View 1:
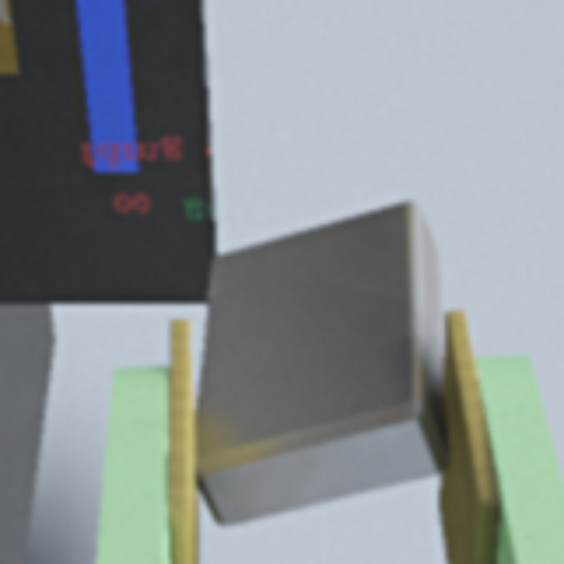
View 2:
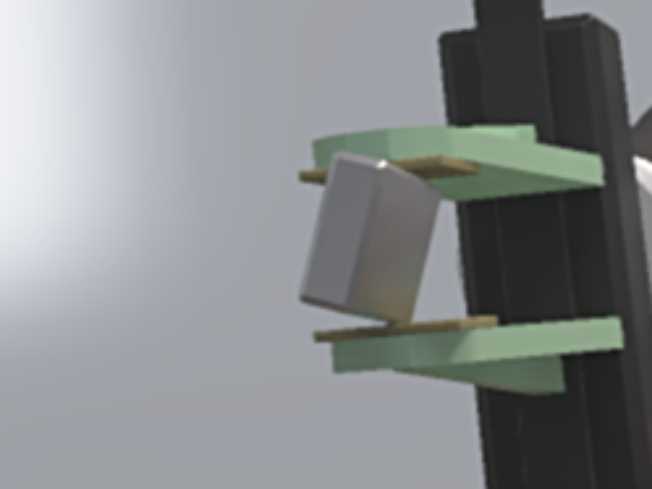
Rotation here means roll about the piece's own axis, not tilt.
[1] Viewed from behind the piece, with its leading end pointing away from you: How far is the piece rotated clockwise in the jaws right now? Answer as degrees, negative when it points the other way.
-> -19

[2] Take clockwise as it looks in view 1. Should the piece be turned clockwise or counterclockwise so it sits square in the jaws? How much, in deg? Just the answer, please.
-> 19 degrees clockwise

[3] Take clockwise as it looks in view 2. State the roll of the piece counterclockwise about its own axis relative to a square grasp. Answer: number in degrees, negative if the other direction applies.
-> -19

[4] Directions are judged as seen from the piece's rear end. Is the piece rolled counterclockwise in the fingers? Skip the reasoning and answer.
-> Yes
